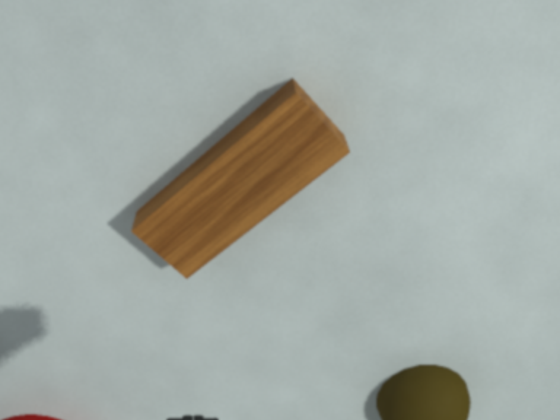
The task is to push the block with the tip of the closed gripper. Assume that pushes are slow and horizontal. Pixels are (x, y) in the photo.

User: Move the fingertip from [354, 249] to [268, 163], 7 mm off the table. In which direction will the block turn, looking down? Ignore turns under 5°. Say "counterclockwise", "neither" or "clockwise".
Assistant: counterclockwise
